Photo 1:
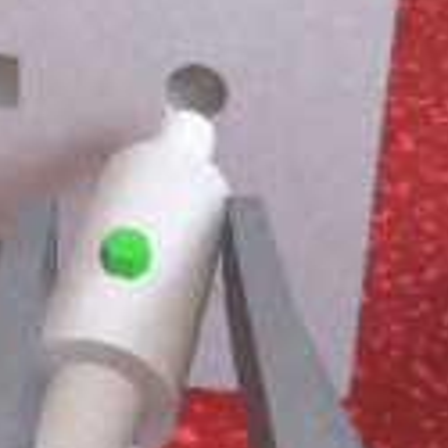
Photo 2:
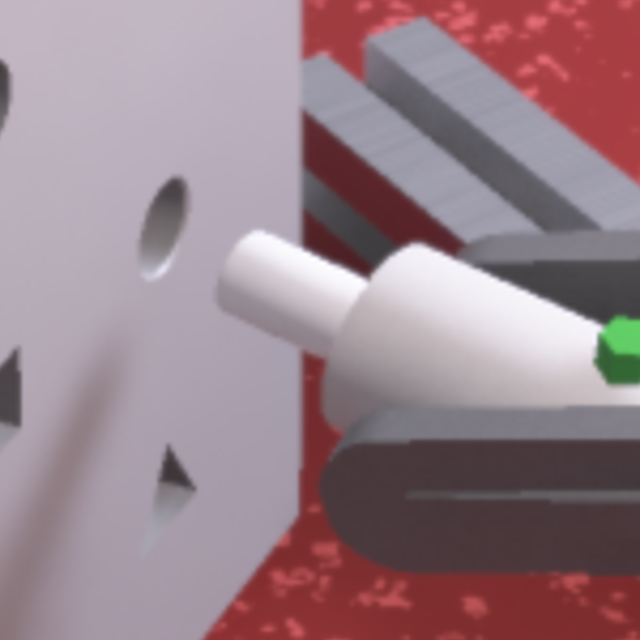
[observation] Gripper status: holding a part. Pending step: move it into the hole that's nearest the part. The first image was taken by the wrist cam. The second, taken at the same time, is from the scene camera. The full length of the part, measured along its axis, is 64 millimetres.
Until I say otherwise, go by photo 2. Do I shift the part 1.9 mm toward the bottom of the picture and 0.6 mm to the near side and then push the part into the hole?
Not yet. That move goes the wrong way. Tilt the part's tail end 10 deg toward the top of the picture and 4 deg to the far side, pivoting on its leading end. Shift the part 1.9 mm toward the top of the picture and 0.6 mm to the near side. Then guide it straight in.
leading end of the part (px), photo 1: (186, 133)
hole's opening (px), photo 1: (195, 94)
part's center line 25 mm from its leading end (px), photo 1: (146, 251)
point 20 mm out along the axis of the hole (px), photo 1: (189, 170)
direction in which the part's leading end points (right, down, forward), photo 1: [0.22, -0.49, 0.84]
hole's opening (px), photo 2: (164, 227)
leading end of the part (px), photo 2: (240, 270)
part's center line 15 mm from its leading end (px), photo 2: (386, 339)
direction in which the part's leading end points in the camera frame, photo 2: [-0.90, -0.37, 0.25]
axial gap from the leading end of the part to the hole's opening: 7.6 mm
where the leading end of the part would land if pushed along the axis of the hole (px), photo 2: (160, 249)
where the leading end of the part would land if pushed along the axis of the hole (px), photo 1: (189, 105)
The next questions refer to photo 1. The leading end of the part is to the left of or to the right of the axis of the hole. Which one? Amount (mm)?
left, 0.7 mm
